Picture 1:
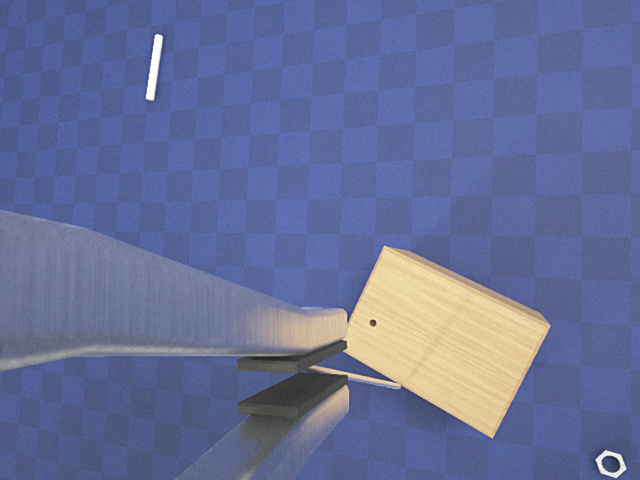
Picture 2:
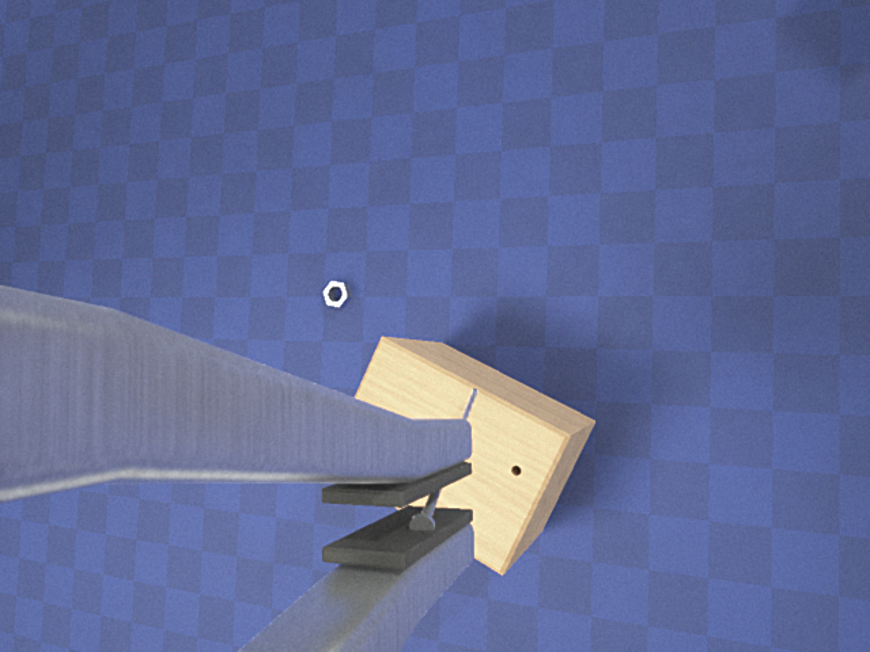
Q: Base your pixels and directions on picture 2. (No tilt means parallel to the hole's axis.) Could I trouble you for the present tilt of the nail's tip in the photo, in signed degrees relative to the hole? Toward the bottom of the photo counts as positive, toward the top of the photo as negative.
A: -18°

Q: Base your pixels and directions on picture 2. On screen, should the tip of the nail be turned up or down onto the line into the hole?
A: down

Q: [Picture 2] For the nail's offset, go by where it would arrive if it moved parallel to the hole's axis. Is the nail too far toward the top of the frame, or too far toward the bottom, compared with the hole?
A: Too far toward the top

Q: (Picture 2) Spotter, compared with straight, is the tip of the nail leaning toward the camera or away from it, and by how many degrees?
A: Away from the camera, 5°

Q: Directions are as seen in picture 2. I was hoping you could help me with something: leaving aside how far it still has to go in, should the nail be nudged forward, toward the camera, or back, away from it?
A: forward
